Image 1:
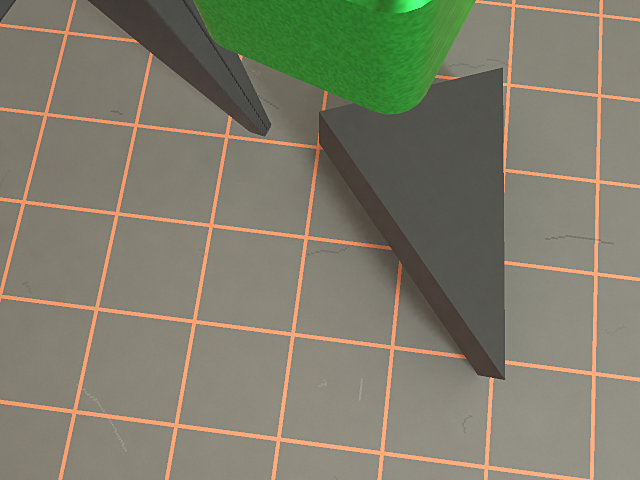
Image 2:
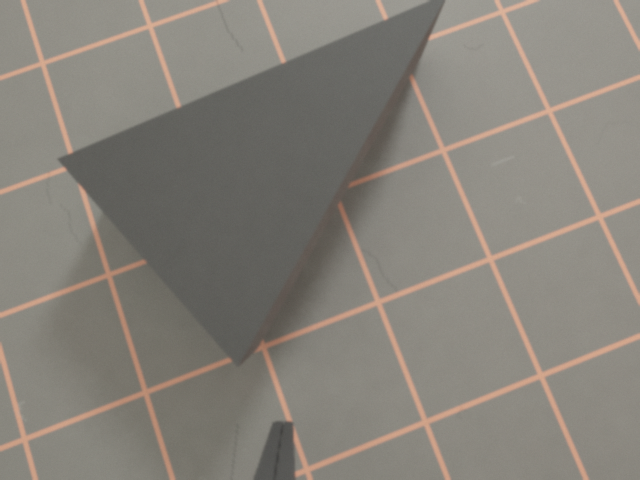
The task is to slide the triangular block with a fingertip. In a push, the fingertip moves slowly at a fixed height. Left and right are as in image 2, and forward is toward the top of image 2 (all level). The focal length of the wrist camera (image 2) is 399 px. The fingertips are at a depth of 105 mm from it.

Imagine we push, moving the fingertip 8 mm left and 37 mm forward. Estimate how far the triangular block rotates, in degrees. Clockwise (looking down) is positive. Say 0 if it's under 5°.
11

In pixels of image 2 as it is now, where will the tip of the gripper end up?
[258, 289]

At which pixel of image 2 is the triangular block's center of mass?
[260, 181]

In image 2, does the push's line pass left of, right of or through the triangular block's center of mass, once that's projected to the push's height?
Left of it

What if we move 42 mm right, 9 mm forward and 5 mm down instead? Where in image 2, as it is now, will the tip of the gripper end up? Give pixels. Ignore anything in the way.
[437, 388]

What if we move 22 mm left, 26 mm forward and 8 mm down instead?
[212, 327]
